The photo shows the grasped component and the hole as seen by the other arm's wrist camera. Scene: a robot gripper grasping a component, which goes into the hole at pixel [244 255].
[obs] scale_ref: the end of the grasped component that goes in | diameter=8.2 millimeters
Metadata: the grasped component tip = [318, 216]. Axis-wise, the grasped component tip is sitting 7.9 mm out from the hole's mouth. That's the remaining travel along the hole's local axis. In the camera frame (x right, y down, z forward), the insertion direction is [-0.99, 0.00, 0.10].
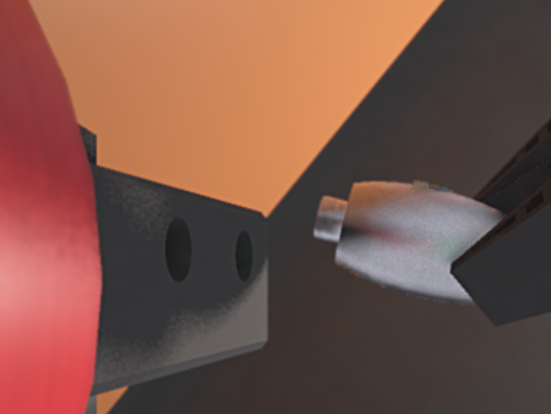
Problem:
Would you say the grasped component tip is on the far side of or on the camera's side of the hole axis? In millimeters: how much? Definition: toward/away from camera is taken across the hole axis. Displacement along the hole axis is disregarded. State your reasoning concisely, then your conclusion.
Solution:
Leading end at [318, 216], hole at [244, 255]
Gap along the axis ≈ 7.9 mm
Pushed straight in, it lands at [278, 217]
Its miss has a component of 35.1 px away from the camera
Scale that way ≈ 1.67 px/mm
Offset = 35.1 / 1.67 = 21.0 mm
=> Far side, 21.0 mm
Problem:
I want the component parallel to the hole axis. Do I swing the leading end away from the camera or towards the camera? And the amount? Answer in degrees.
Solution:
Away, 8 degrees
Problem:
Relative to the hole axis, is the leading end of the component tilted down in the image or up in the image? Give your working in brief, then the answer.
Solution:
Leading end at [318, 216]
20 mm back along its center line: [420, 241]
If it were straight, that would be at [422, 215]
The difference has a component of 25.6 px down in the image
At about 5.25 px/mm, that's 25.6 / 5.25 = 4.9 mm
Its tail end leans asin(4.9 / 20) = 14° that way, so its leading end points up in the image
=> Up
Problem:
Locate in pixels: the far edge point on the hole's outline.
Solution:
[252, 255]
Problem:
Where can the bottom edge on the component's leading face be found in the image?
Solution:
[314, 236]
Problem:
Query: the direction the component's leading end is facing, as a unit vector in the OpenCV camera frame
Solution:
[-0.97, -0.24, -0.05]
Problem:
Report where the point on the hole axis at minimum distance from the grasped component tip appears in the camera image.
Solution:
[290, 255]
